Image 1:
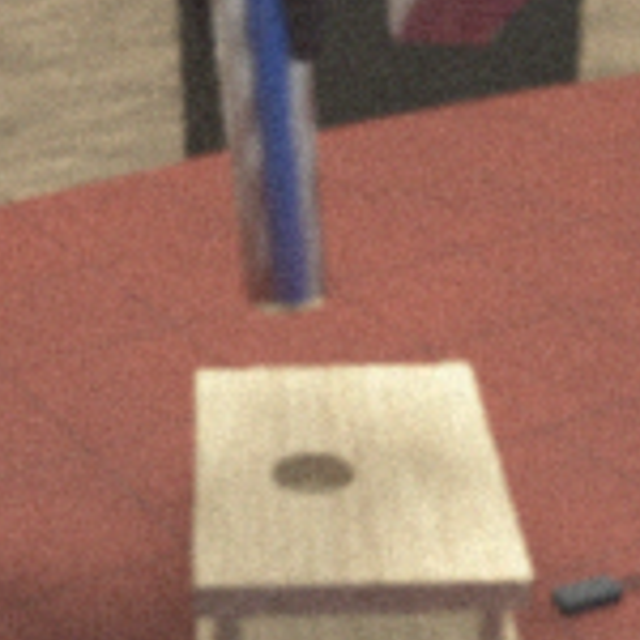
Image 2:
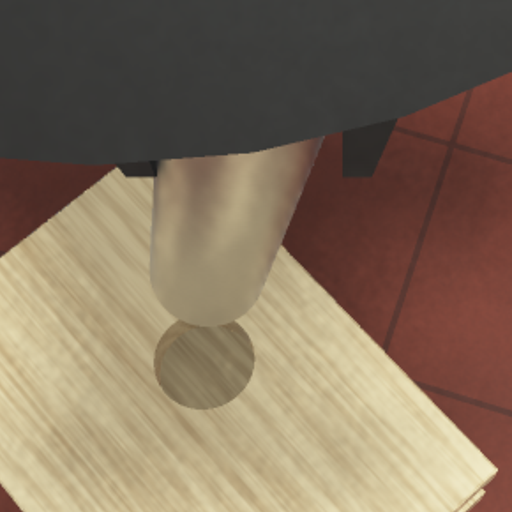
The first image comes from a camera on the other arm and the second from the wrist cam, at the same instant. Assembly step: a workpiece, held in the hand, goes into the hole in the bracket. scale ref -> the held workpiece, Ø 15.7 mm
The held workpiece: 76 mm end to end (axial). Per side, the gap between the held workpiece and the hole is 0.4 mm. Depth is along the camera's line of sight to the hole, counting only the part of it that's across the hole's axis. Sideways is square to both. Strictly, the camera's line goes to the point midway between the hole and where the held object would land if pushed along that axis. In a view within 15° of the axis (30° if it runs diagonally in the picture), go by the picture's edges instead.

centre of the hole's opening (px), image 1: (313, 473)
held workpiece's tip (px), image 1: (288, 304)
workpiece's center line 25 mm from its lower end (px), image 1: (275, 171)
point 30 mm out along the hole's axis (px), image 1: (312, 333)
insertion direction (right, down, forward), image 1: [0.07, 0.82, 0.57]
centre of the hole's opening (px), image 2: (204, 360)
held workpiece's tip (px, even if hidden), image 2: (207, 274)
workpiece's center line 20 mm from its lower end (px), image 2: (216, 230)
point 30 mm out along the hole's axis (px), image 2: (180, 299)
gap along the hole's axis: 35.2 mm
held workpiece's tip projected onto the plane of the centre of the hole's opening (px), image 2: (230, 349)
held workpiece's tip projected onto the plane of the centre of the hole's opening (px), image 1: (290, 469)
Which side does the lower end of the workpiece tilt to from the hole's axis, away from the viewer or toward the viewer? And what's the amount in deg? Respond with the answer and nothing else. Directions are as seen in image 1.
toward, 10 degrees
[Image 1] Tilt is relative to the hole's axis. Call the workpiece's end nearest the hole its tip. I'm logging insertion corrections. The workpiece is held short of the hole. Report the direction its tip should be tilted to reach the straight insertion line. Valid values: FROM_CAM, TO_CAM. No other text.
FROM_CAM
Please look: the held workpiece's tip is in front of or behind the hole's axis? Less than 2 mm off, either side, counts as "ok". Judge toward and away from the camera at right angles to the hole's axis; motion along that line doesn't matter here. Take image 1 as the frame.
ok
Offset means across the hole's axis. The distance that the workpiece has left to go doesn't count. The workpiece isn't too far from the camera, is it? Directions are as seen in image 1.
Yes, it is.
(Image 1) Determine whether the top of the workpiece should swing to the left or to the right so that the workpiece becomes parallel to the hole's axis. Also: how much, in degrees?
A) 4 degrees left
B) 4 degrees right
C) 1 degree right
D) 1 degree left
B
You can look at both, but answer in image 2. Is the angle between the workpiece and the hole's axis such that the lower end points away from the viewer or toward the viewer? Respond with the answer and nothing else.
away
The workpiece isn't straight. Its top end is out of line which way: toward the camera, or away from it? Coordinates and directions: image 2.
toward
